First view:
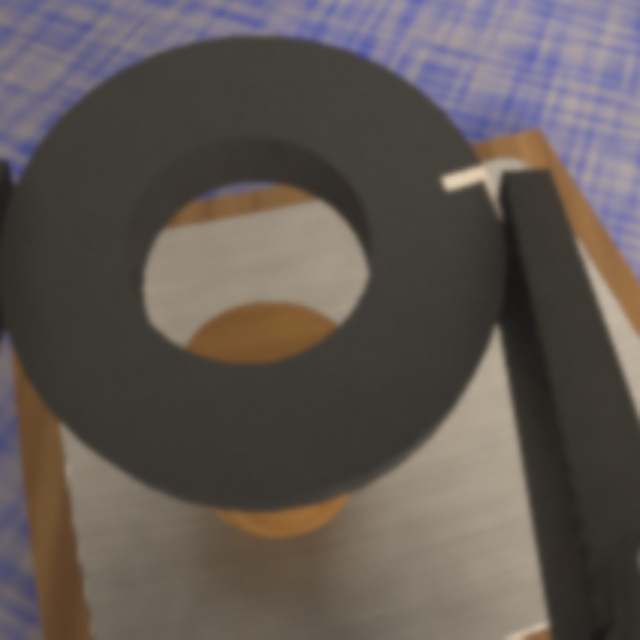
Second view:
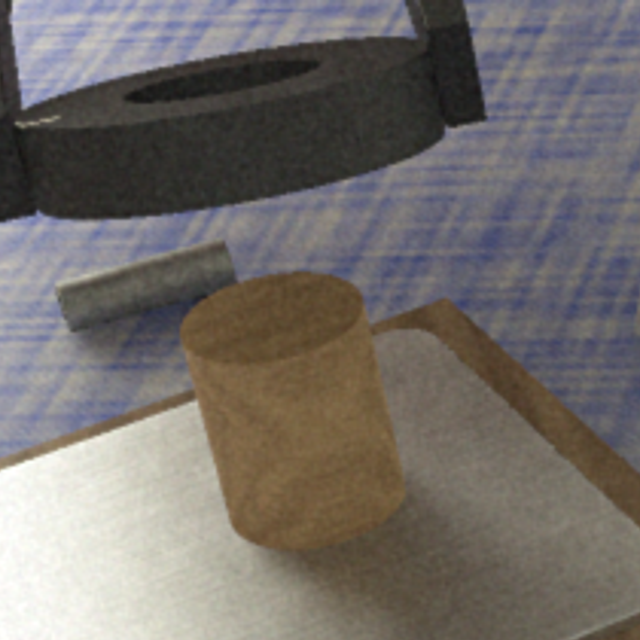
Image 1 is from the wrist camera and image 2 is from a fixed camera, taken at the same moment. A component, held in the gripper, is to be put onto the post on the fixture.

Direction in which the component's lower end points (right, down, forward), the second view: [0.15, 0.92, 0.36]
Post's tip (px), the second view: (272, 317)
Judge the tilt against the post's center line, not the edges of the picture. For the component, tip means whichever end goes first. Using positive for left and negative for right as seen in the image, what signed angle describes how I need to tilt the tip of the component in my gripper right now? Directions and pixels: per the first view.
2.6°
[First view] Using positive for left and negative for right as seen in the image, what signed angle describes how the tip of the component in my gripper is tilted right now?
-2.6°
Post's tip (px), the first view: (270, 375)
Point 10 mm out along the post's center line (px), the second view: (254, 247)
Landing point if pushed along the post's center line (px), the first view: (263, 376)
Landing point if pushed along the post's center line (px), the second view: (278, 315)
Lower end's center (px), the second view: (242, 169)
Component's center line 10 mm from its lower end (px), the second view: (224, 89)
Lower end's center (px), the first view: (255, 282)
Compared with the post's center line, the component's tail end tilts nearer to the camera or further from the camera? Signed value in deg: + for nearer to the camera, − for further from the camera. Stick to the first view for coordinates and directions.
+16.0
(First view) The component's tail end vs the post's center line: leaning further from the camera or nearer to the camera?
Nearer
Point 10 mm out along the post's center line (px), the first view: (267, 334)
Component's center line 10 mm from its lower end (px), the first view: (248, 248)
